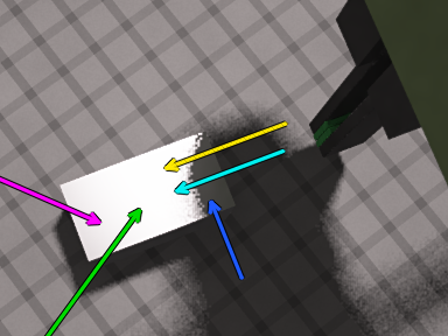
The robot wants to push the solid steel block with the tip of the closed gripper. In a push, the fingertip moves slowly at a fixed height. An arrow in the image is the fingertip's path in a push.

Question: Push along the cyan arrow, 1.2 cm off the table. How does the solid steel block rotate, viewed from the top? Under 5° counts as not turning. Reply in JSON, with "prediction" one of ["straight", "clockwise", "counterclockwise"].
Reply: {"prediction": "straight"}
